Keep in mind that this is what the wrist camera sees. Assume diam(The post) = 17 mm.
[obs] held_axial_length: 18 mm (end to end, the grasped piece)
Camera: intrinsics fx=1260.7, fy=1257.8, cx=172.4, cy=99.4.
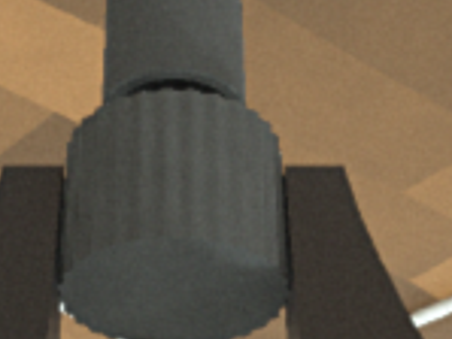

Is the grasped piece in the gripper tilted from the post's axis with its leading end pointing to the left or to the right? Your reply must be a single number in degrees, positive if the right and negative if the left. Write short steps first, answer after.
Leading end at (173, 154)
10 mm back along its center line: (173, 230)
If it were straight, that would be at (173, 229)
The difference has a component of 0.1 px to the right
At about 9.21 px/mm, that's 0.1 / 9.21 = 0.0 mm
Its back end leans asin(0.0 / 10) = 0° that way
So: 0

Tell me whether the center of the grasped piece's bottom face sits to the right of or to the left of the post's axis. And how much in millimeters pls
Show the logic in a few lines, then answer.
Leading end at (173, 154), post at (173, 115)
Gap along the axis ≈ 6.1 mm
Pushed straight on, it lands at (173, 111)
Its miss has a component of 0.3 px to the left
Scale that way ≈ 8.57 px/mm
Offset = 0.3 / 8.57 = 0.0 mm
So: 0.0 mm
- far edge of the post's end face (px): (173, 157)
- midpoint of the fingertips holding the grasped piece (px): (173, 180)
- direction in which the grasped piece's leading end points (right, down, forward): [0.00, -0.79, 0.61]
